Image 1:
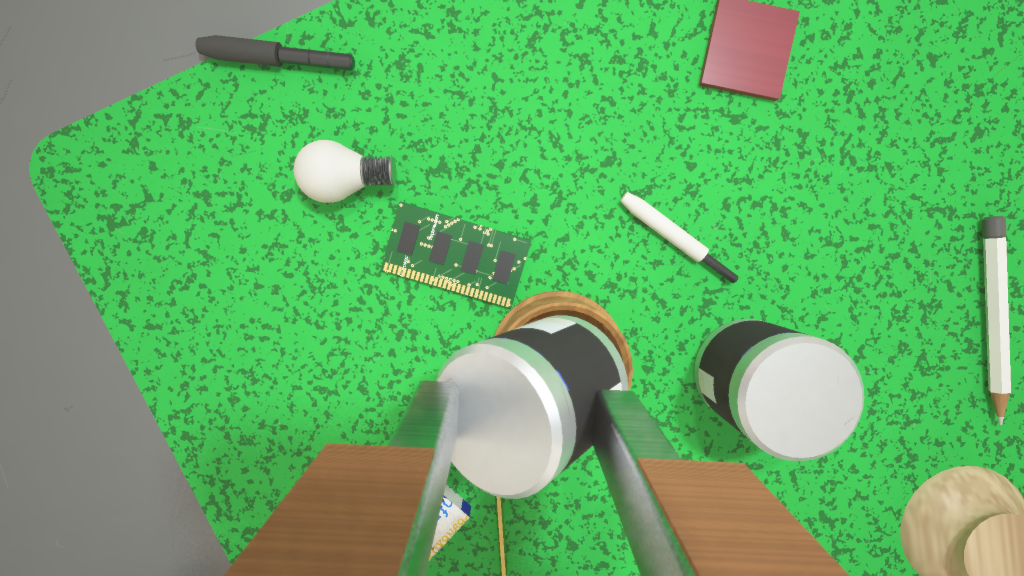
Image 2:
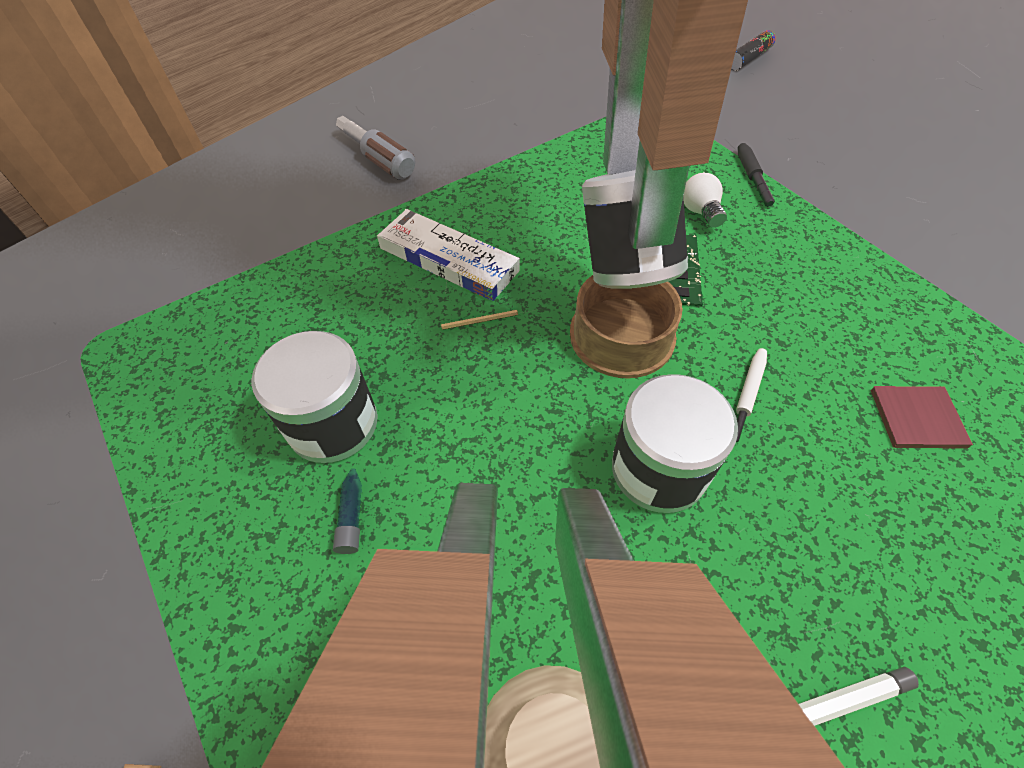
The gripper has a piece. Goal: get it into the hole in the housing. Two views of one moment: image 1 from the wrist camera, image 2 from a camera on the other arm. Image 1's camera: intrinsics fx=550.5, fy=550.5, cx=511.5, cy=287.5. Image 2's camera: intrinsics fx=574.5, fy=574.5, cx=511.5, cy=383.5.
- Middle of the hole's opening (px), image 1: [563, 371]
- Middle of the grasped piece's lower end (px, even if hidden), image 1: [569, 377]
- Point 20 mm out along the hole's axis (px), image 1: [569, 384]
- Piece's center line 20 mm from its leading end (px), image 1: [540, 393]
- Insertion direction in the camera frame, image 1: [-0.01, -0.08, 1.00]
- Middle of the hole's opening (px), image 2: [629, 303]
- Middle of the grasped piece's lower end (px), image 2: [640, 276]
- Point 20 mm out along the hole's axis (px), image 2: [635, 275]
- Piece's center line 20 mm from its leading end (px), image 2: [636, 235]
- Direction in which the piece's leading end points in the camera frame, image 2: [0.18, 0.91, 0.37]
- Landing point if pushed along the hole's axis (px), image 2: [634, 303]
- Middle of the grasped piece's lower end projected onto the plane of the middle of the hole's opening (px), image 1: [564, 365]
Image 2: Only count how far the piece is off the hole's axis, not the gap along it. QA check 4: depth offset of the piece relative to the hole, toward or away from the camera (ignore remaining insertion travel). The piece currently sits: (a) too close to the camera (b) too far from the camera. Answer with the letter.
b
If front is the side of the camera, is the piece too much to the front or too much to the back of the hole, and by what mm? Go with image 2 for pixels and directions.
Too much to the back, 1 mm.
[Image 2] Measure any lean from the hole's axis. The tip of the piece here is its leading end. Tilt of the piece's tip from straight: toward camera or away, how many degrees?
Toward, 30°
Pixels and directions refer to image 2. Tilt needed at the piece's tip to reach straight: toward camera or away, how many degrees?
Away, 30°
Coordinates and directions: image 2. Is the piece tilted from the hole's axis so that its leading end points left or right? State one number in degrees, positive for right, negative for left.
18
